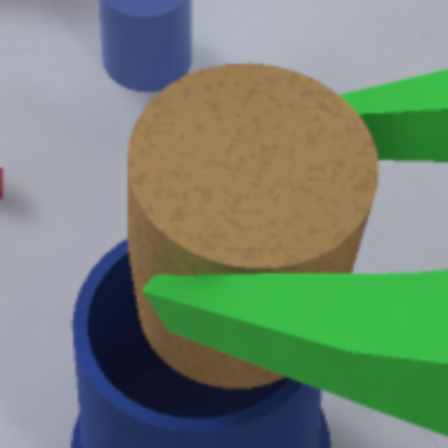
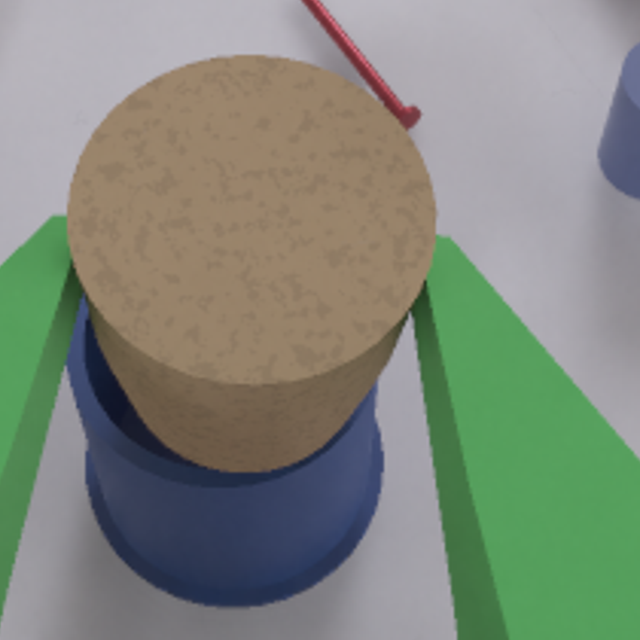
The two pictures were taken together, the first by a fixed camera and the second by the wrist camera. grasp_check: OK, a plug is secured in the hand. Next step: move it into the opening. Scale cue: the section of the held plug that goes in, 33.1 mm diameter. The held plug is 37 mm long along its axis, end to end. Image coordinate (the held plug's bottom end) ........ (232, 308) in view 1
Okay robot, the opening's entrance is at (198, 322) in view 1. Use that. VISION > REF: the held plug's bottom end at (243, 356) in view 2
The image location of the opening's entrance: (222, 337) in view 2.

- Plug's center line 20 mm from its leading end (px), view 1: (243, 232)
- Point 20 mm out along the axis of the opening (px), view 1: (197, 248)
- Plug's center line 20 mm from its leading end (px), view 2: (247, 285)
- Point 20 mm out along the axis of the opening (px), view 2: (214, 256)
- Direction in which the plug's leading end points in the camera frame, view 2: [0.01, 0.45, 0.89]
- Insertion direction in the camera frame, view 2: [0.06, 0.51, 0.86]
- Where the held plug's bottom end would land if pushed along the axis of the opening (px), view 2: (244, 370)
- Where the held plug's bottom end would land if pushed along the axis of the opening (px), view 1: (232, 322)

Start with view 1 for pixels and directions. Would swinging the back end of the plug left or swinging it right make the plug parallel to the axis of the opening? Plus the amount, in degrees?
4.5° left

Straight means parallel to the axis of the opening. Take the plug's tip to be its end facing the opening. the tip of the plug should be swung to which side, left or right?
right
